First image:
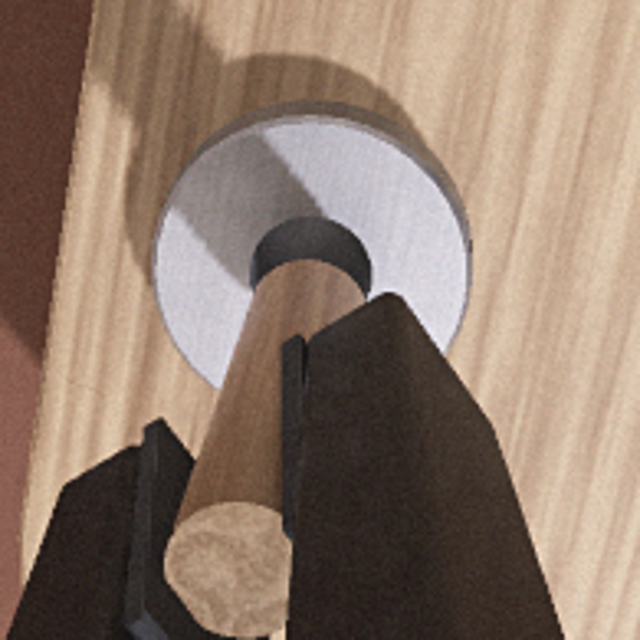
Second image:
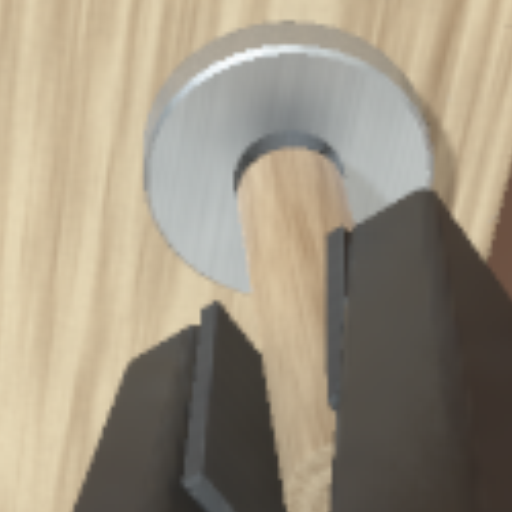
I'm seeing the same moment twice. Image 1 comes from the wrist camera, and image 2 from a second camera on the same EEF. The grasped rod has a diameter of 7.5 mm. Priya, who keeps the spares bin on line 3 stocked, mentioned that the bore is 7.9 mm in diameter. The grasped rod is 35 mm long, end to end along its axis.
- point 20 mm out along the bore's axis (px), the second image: [305, 334]
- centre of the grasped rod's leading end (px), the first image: [308, 316]
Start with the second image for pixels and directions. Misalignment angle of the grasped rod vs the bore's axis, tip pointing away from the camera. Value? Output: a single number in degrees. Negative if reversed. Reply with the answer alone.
1.3
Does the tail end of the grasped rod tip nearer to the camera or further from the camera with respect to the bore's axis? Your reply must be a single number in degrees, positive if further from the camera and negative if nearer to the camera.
-1.3
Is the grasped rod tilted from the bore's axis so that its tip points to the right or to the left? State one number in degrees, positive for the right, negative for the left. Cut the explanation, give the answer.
-2.8
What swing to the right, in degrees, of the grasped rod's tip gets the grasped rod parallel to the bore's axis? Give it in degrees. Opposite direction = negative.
2.8
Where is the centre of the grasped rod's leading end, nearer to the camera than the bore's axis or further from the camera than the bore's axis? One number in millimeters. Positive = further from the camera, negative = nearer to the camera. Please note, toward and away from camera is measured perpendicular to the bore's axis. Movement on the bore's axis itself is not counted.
-1
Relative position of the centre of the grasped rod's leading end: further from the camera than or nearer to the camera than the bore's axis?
nearer
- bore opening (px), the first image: [310, 275]
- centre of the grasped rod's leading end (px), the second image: [291, 196]
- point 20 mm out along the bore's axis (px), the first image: [293, 389]
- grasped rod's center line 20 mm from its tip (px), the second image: [323, 350]
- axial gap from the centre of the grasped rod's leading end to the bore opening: 4 mm
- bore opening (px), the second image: [289, 179]
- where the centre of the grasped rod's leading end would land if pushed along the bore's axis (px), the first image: [311, 293]
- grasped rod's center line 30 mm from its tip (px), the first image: [251, 528]
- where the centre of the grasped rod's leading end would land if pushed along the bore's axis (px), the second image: [288, 165]
